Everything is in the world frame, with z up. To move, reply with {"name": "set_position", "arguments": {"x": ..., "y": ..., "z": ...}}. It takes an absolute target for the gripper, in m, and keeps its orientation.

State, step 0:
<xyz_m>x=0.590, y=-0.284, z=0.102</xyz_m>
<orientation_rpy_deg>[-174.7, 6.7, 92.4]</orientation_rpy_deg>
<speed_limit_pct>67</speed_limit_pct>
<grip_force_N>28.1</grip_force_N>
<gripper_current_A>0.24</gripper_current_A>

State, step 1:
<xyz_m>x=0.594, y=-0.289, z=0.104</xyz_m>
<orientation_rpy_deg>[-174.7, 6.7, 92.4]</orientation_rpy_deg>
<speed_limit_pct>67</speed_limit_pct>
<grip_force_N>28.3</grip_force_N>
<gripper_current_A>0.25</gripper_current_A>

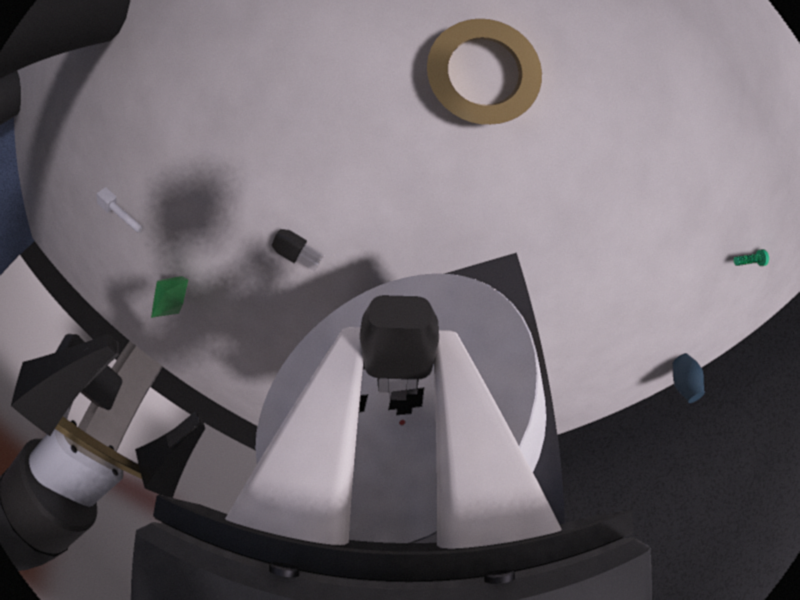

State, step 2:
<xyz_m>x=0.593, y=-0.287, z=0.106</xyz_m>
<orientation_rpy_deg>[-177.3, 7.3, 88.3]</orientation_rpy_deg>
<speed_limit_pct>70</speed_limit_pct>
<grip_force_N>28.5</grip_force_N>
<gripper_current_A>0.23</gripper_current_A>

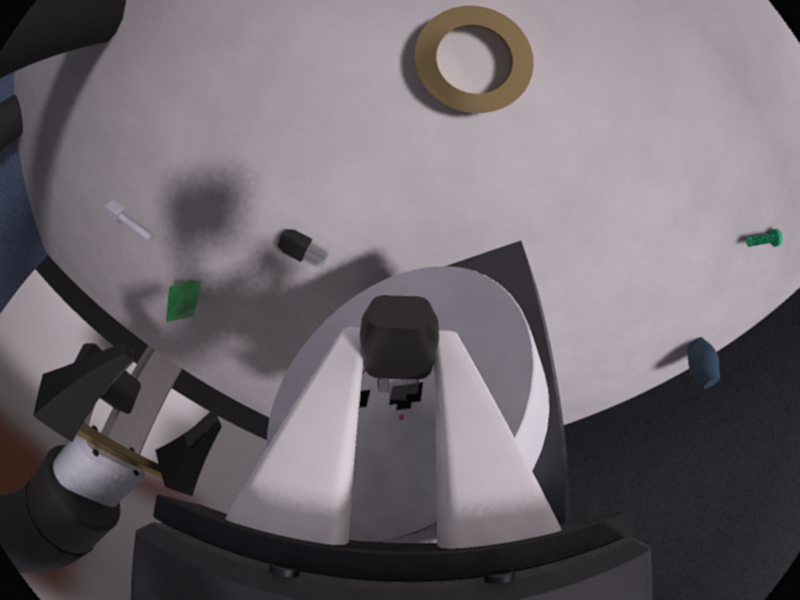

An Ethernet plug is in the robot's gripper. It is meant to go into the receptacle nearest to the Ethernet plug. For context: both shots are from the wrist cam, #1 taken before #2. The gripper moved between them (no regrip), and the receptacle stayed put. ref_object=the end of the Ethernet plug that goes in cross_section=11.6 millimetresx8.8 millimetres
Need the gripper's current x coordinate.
0.593 m

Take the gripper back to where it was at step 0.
{"name": "set_position", "arguments": {"x": 0.590, "y": -0.284, "z": 0.102}}

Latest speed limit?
70%
